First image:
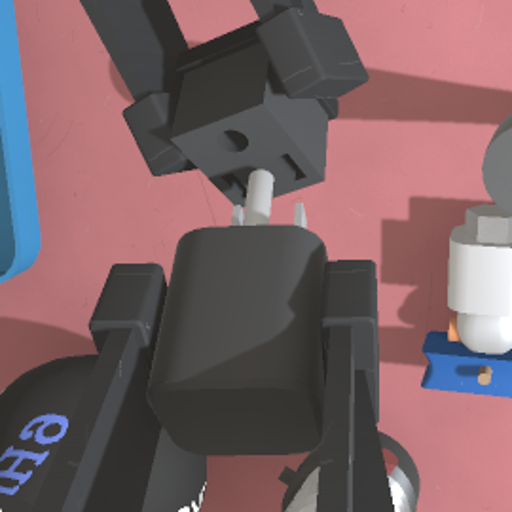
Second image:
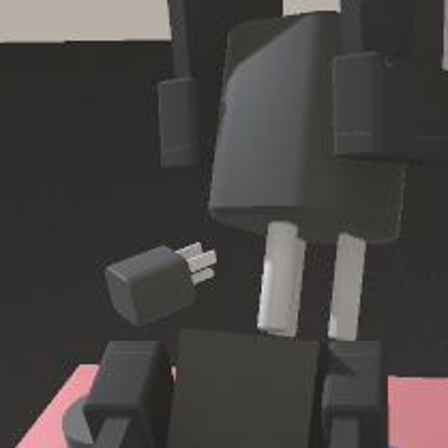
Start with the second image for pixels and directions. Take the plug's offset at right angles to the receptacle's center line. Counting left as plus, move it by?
3.6 mm
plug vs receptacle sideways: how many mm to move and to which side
3.6 mm, left
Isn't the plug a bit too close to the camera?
No
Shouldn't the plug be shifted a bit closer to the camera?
Yes
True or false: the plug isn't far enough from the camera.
False
